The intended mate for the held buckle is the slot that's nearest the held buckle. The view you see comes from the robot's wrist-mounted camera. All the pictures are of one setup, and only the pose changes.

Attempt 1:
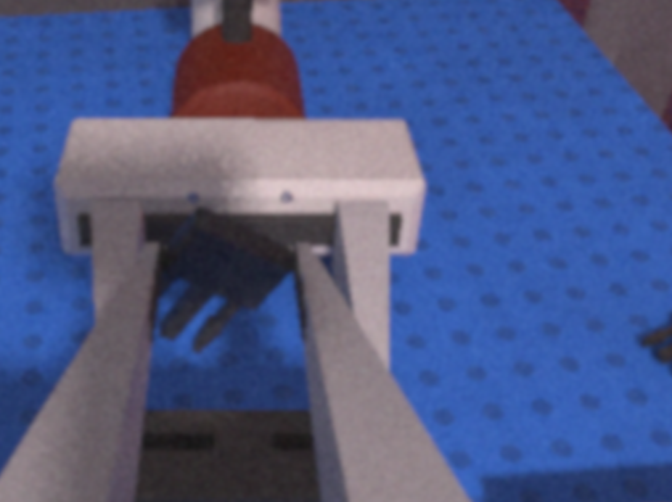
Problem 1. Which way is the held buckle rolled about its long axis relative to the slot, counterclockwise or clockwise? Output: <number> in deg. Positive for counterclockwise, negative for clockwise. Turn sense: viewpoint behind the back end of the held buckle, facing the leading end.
0.1
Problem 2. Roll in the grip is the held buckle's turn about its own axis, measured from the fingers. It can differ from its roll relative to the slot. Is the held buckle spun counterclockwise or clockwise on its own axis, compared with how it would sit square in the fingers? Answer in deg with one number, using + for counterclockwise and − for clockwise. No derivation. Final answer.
0.0
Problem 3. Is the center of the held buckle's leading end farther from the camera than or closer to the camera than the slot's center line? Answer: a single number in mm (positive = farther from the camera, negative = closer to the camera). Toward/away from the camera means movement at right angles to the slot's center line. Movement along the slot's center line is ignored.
7.9
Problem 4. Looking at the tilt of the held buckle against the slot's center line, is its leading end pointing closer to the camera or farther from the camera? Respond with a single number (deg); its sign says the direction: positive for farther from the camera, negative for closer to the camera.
4.1
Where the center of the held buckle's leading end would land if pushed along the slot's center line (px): (170, 416)

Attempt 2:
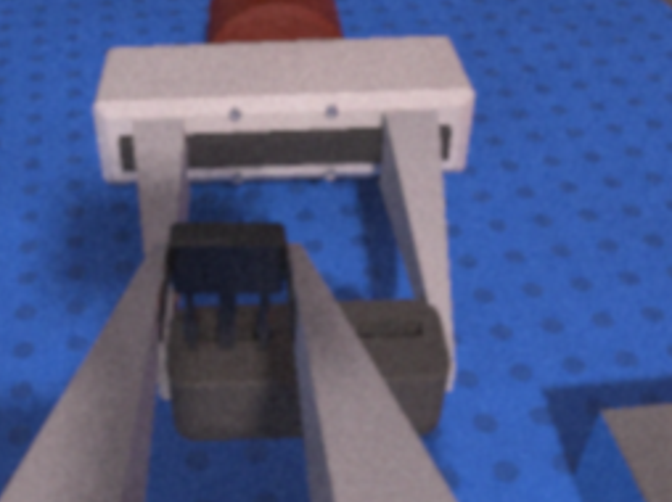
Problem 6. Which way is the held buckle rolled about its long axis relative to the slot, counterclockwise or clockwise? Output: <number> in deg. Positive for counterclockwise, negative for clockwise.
0.0
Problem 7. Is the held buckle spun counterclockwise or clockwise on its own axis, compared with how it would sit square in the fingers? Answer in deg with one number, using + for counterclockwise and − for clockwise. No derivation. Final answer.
0.0
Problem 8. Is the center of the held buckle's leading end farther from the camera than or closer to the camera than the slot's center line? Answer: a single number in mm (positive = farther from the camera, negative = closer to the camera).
-6.1
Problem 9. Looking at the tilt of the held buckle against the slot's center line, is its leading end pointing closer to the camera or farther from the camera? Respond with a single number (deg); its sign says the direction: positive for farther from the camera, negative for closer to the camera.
0.0
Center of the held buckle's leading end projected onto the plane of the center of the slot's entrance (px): (228, 351)

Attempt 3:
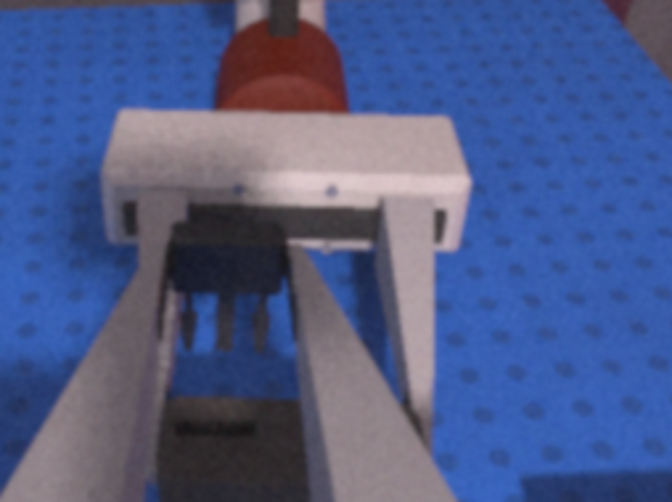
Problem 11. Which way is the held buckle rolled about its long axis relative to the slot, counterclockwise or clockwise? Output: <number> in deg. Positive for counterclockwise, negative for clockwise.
2.2
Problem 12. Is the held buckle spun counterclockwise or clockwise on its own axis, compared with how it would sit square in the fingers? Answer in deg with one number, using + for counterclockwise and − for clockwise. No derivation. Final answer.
0.0
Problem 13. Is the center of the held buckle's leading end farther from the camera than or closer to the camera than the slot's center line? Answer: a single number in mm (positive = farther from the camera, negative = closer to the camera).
4.3
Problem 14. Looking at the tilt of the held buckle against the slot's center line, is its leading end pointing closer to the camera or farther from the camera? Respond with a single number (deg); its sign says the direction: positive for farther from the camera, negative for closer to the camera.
-0.3
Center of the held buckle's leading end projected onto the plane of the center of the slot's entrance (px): (223, 414)

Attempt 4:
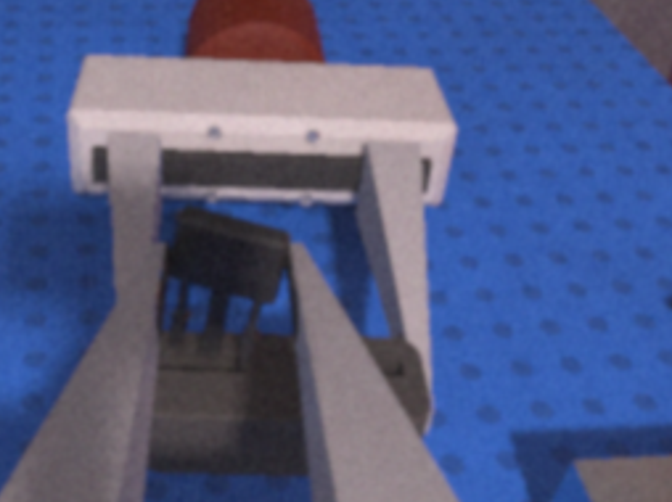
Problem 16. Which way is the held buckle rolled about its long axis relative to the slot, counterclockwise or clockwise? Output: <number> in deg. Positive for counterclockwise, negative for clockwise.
-15.5
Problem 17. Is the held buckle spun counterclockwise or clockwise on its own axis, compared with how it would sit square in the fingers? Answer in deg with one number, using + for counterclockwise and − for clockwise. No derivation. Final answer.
-14.6
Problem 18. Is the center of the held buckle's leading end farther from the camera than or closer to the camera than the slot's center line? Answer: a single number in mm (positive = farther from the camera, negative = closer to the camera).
1.1
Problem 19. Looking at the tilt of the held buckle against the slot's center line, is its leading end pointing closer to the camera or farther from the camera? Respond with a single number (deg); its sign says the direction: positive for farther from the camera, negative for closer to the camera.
-9.0
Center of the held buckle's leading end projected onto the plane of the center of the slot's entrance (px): (209, 359)

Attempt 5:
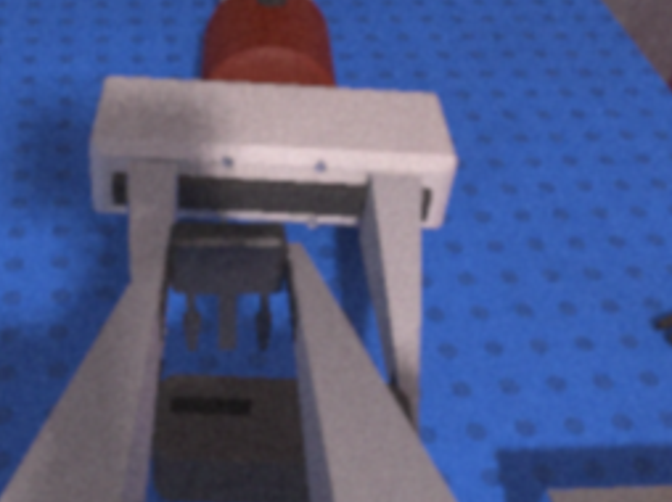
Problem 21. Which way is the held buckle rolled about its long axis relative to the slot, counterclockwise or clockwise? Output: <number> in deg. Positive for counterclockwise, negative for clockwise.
1.2
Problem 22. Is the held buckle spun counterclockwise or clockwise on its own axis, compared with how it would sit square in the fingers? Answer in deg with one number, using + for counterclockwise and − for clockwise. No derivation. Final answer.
0.0
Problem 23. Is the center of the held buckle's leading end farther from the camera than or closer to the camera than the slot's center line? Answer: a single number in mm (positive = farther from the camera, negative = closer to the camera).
-1.0
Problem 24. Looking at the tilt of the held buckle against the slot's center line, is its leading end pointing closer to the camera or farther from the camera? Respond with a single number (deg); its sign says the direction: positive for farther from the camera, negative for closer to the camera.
-3.0
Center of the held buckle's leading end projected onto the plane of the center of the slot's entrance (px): (222, 409)

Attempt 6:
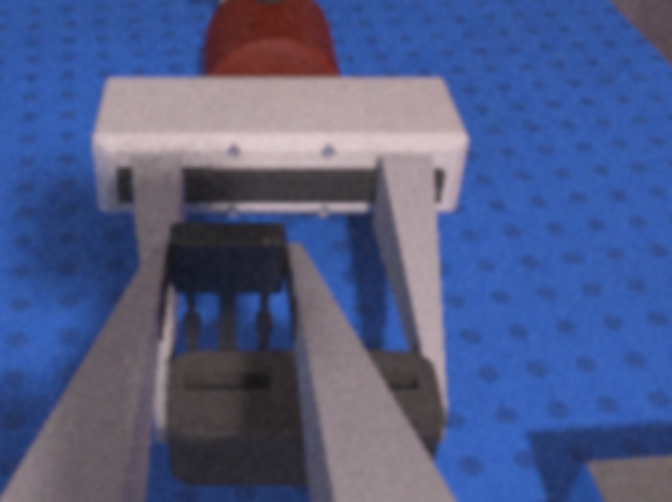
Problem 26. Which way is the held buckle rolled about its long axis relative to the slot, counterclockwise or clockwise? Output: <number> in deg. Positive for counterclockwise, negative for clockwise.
0.0
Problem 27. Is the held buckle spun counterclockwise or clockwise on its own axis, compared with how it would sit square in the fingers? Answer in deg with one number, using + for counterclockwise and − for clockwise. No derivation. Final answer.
0.0
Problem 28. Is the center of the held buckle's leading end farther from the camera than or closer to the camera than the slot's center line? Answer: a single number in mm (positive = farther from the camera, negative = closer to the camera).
0.0
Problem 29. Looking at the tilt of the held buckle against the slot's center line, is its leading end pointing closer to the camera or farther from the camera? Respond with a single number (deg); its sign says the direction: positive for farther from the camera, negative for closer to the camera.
0.0
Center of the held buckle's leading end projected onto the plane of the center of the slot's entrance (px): (227, 381)

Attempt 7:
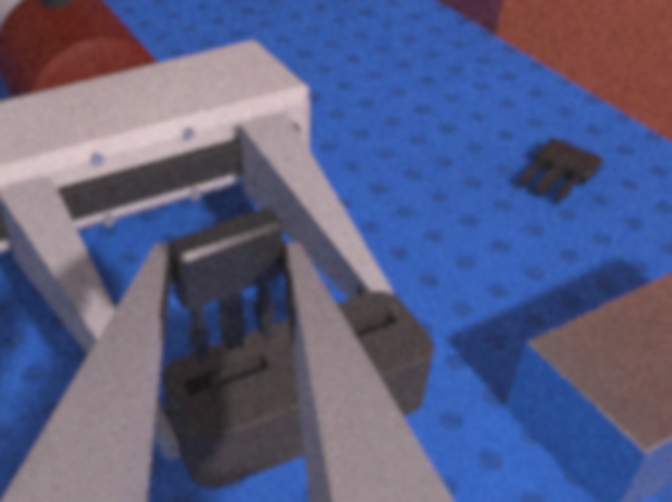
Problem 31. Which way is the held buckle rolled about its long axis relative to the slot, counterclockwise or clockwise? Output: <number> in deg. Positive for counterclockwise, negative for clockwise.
1.6
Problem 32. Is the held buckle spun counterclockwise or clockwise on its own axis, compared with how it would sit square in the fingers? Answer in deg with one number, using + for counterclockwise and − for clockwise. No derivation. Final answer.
25.1
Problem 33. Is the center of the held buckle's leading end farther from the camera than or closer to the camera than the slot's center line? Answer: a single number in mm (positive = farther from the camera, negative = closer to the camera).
0.8
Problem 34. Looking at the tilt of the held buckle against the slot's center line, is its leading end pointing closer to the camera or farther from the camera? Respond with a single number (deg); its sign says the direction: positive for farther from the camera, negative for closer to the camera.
-0.3
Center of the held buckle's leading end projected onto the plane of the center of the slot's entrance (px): (233, 371)
